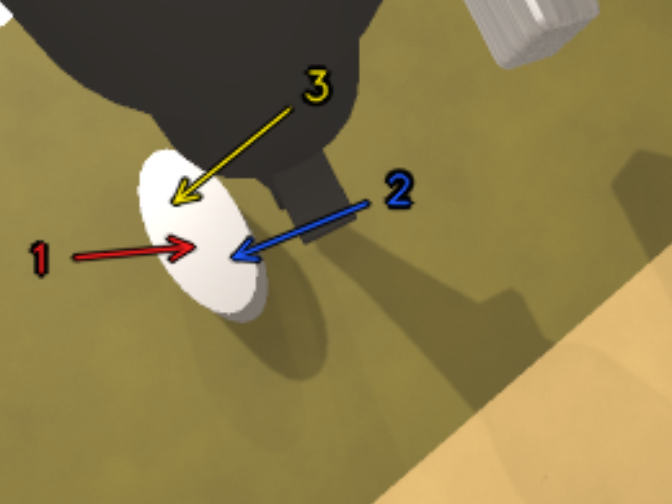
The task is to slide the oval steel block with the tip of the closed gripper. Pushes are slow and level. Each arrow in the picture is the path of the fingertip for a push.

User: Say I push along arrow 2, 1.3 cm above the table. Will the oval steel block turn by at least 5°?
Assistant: Yes
